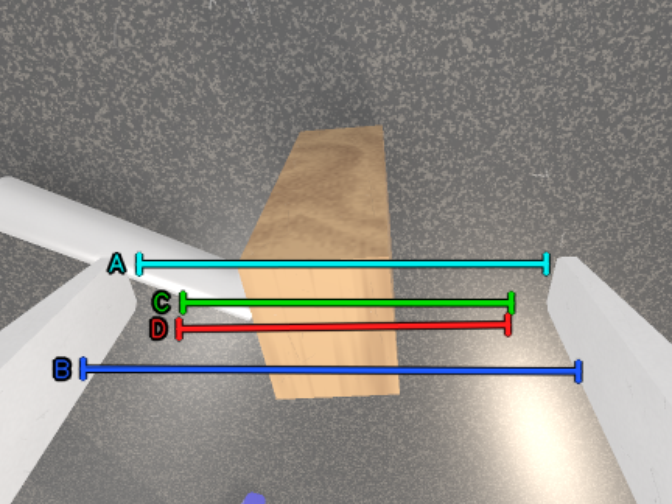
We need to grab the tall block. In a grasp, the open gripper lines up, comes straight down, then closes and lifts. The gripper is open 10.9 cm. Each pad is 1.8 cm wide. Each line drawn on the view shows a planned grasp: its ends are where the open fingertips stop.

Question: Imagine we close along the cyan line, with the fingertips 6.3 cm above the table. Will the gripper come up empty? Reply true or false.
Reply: false
